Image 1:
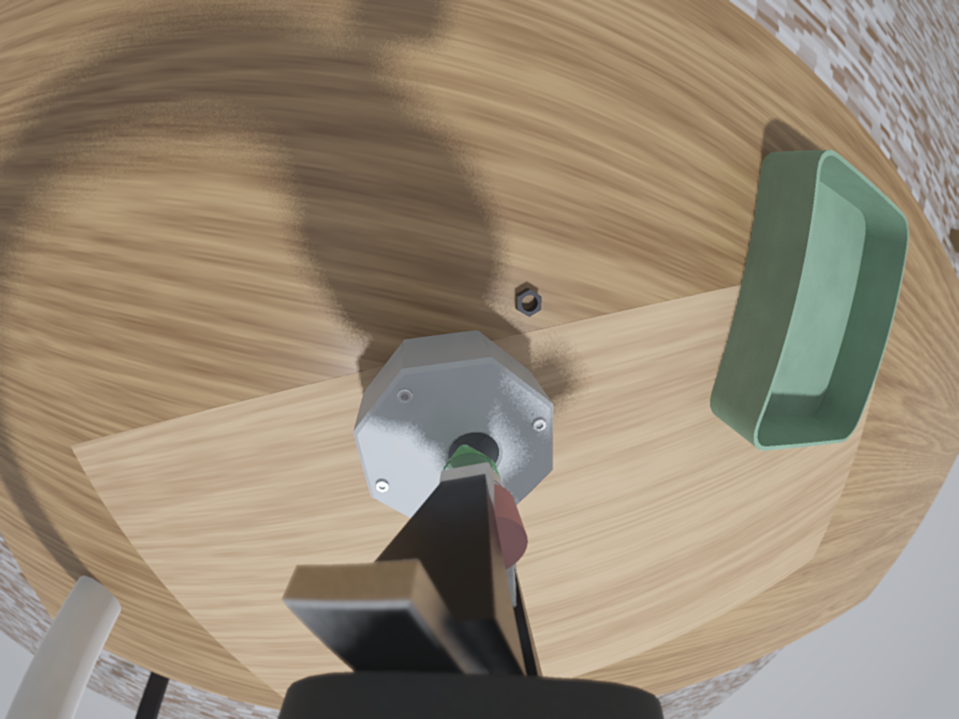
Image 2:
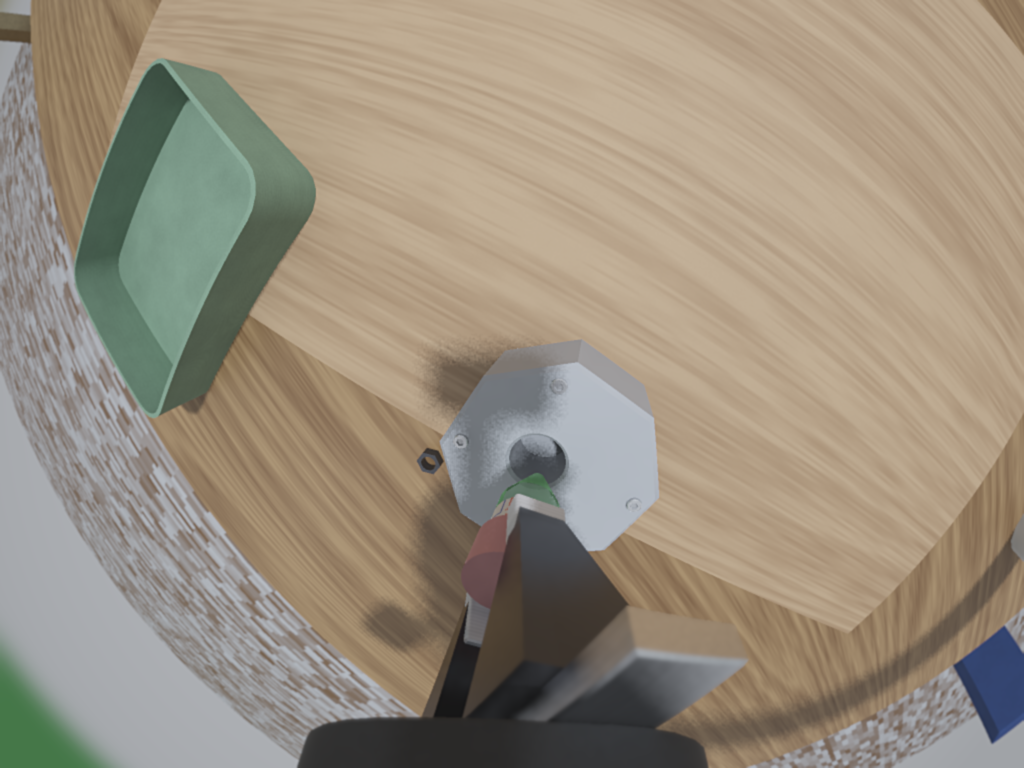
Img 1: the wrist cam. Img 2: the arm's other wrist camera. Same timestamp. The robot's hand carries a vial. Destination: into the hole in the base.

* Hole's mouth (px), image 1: [474, 456]
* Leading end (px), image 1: [464, 450]
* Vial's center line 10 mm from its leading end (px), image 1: [467, 465]
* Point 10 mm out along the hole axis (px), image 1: [478, 472]
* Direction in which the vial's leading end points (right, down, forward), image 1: [-0.14, -0.32, 0.94]
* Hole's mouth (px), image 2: [536, 462]
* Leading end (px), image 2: [537, 479]
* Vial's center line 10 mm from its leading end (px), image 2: [532, 496]
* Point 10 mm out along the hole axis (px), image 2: [532, 478]
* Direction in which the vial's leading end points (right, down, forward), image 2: [0.20, -0.34, 0.92]
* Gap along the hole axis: 1 mm
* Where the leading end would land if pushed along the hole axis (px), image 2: [538, 476]
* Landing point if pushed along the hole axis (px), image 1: [463, 448]

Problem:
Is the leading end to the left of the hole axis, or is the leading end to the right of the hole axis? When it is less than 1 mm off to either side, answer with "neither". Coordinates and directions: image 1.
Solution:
Left

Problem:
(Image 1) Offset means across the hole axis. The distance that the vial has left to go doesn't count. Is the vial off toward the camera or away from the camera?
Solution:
toward the camera

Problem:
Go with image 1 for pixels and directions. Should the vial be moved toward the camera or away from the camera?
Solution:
away from the camera

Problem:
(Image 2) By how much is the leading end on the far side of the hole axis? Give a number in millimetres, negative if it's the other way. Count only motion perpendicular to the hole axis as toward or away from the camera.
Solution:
5
